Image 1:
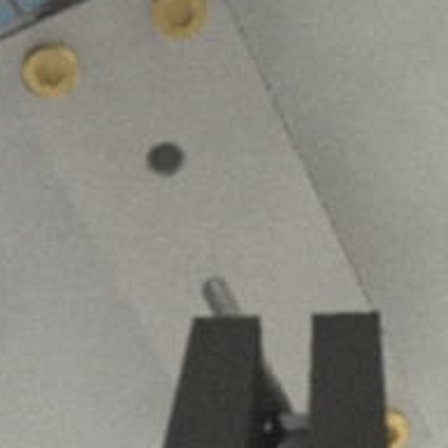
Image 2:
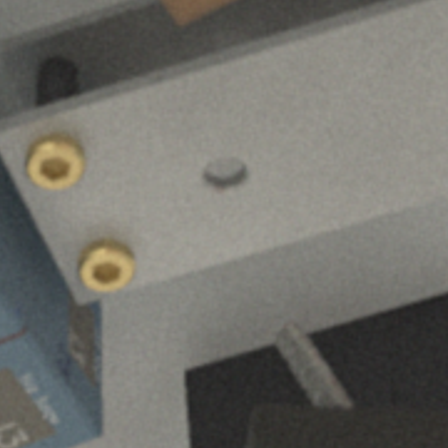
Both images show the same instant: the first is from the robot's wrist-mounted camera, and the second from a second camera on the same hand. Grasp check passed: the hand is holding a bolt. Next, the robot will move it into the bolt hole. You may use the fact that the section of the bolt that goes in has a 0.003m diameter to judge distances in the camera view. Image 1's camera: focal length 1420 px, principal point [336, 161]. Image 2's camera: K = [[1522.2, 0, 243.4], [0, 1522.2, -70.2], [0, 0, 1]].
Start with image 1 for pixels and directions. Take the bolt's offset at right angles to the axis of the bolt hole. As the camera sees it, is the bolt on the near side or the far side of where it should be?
the far side

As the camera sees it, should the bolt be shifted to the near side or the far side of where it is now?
the near side

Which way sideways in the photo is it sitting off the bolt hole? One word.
right

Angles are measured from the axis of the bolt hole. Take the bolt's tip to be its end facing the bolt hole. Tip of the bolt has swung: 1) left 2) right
1

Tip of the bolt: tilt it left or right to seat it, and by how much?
Right by 10°

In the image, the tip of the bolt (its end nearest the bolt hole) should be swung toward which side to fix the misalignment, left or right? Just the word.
right

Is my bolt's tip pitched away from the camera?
No.

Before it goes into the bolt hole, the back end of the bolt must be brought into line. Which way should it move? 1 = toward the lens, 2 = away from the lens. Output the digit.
1

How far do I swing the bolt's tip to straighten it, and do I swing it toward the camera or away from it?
15°, away from the camera
